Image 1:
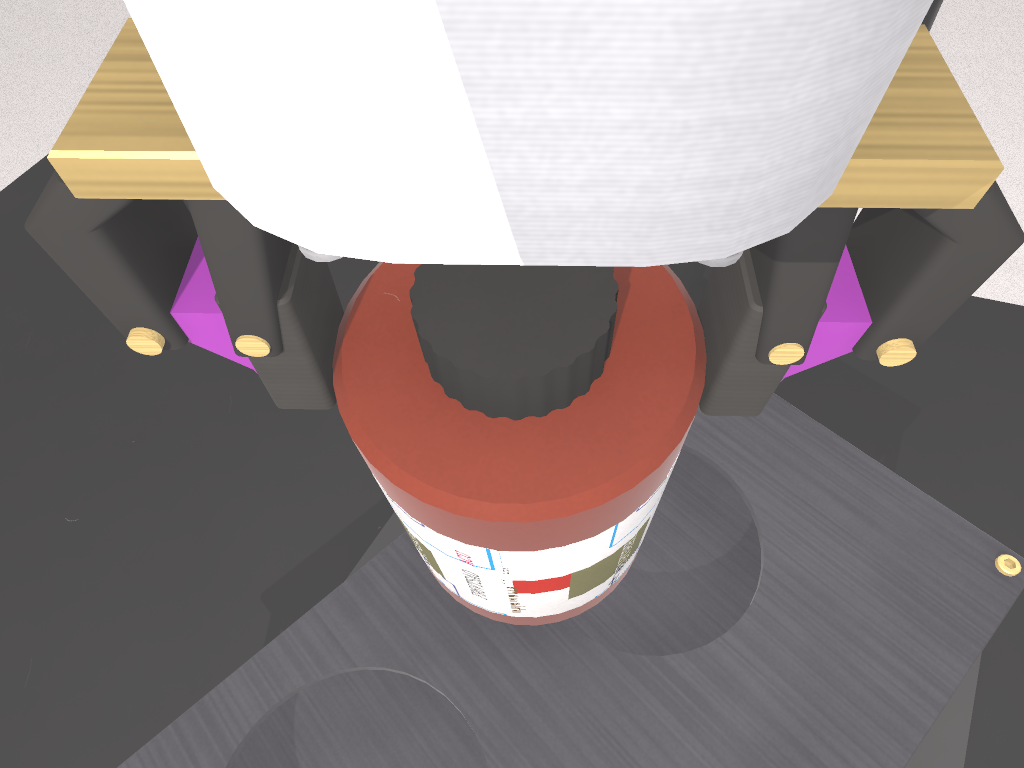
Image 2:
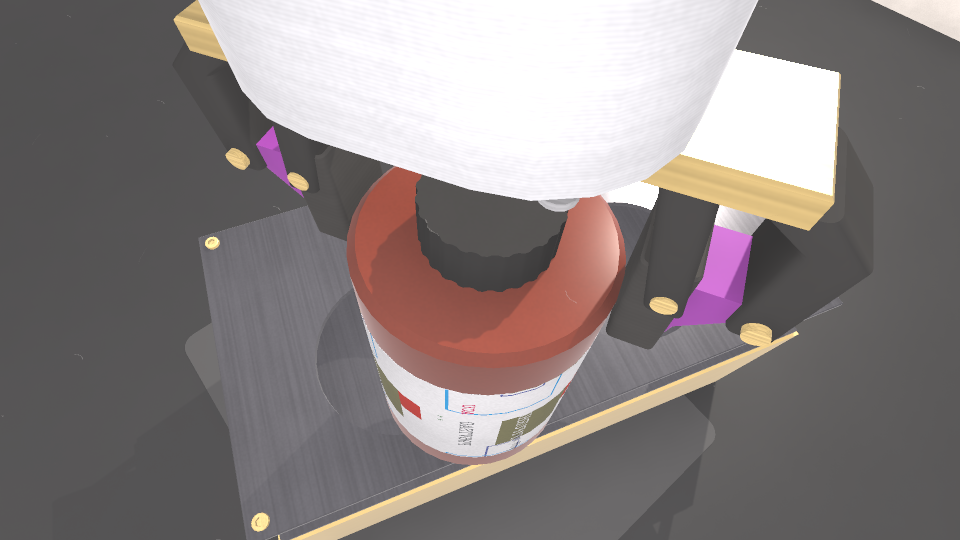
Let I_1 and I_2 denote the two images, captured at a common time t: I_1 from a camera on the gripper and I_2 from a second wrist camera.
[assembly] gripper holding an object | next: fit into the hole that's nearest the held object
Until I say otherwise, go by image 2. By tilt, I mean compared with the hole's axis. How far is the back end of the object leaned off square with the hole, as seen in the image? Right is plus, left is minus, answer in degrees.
4°

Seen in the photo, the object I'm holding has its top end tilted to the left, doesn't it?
No

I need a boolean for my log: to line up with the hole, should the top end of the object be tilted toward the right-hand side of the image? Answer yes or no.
no

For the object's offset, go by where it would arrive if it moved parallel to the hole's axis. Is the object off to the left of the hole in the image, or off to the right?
It's off to the right.

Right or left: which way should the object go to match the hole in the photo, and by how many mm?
Left, 22.9 mm

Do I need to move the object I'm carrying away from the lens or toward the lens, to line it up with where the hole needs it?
I need to move it away from the lens.

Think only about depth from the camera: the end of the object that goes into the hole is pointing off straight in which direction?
Toward the camera

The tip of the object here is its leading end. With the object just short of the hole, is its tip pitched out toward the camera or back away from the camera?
Out toward the camera

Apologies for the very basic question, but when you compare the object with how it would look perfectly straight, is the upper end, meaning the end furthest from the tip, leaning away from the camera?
Yes
